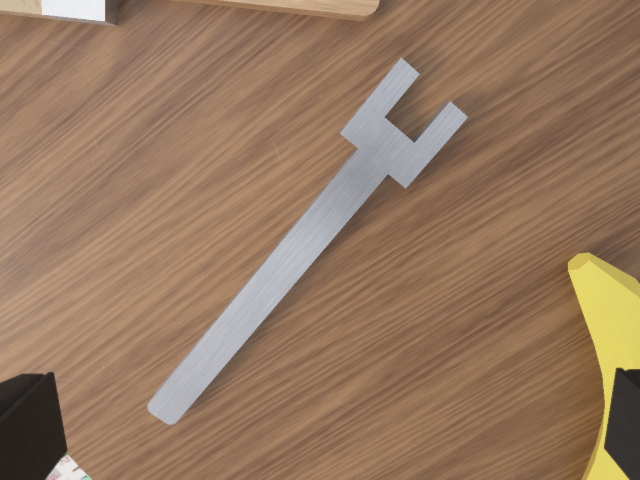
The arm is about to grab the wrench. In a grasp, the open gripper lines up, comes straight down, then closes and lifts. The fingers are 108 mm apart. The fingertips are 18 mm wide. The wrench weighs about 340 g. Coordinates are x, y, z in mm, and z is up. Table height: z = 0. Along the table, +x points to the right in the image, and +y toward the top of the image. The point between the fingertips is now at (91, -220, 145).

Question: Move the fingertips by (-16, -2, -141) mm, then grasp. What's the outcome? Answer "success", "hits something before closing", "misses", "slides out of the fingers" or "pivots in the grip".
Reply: success

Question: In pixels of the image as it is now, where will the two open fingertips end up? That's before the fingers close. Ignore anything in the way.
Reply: (182, 240) and (408, 237)
